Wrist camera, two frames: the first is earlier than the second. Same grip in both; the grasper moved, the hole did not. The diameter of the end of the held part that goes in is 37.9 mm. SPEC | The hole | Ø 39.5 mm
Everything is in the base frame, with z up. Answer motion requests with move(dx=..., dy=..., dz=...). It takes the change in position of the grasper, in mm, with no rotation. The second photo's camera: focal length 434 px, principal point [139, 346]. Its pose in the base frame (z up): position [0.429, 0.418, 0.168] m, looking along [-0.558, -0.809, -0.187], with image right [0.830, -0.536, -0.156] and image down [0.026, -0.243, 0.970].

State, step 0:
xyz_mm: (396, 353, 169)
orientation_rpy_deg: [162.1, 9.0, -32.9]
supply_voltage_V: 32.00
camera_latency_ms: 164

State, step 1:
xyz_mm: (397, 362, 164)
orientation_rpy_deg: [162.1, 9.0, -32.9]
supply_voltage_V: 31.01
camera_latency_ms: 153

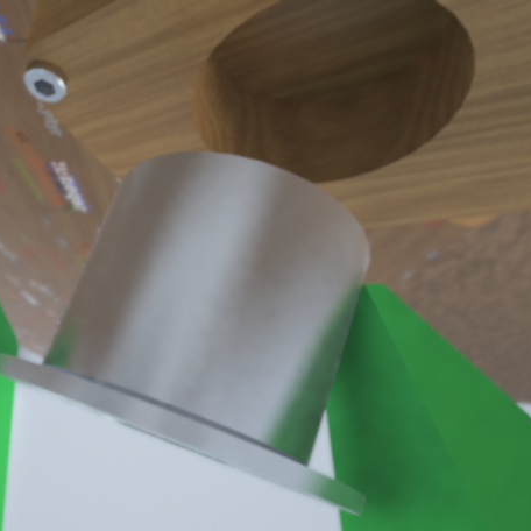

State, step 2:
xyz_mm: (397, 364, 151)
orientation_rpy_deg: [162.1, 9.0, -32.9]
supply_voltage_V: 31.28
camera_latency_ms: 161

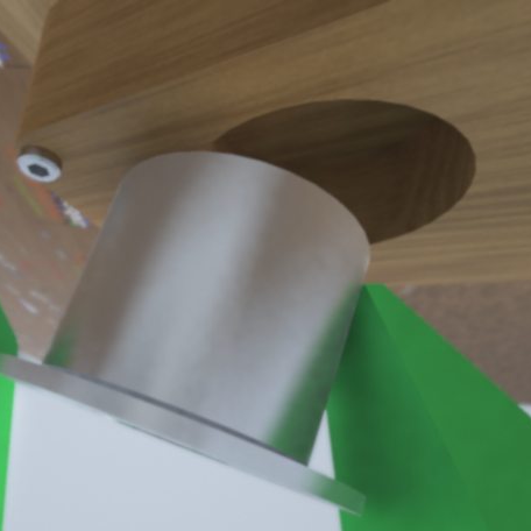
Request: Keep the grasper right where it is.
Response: move(dx=0, dy=0, dz=0)
